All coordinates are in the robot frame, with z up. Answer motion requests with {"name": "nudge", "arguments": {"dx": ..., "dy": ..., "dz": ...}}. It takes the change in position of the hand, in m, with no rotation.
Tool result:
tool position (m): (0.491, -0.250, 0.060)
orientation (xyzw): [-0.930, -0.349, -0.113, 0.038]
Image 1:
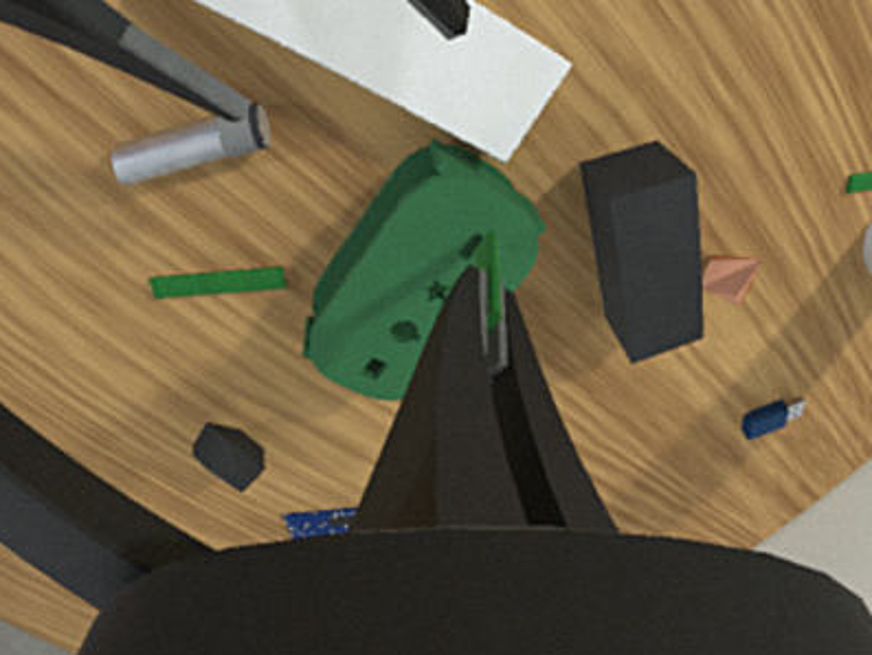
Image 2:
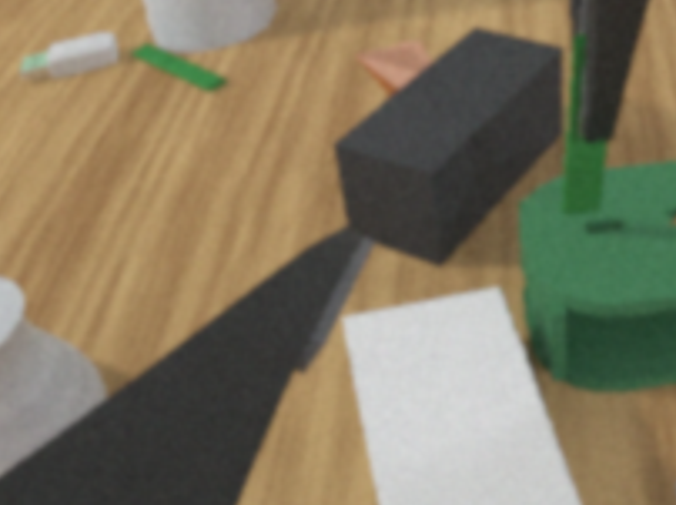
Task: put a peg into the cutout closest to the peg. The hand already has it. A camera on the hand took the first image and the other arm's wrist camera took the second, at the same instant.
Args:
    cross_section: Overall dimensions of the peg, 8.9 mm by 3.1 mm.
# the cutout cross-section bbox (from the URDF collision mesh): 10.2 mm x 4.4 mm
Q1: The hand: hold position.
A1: {"name": "nudge", "arguments": {"dx": 0.000, "dy": 0.000, "dz": 0.000}}
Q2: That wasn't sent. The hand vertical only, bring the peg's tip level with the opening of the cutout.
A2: {"name": "nudge", "arguments": {"dx": 0.000, "dy": 0.000, "dz": -0.006}}
